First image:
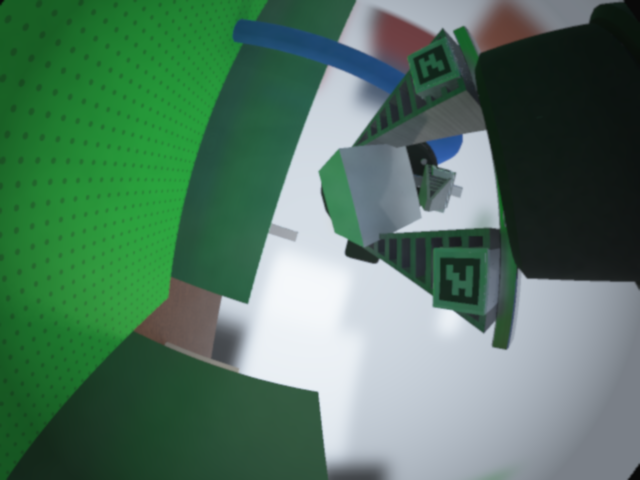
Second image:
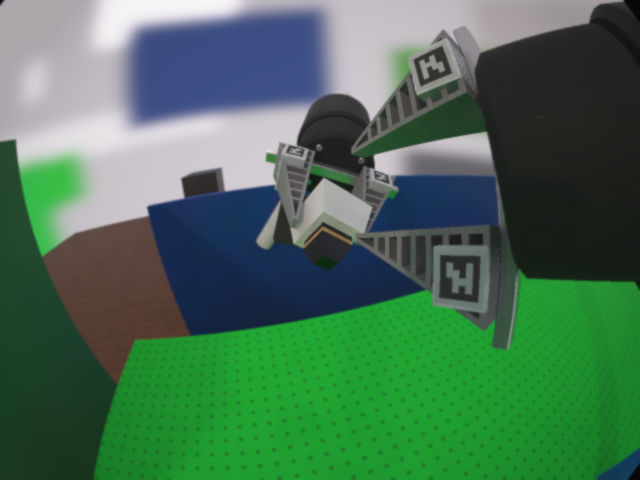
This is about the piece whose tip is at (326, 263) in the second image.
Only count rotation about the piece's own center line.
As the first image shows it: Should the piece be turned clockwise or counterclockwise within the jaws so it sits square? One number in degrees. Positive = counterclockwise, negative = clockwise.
-18
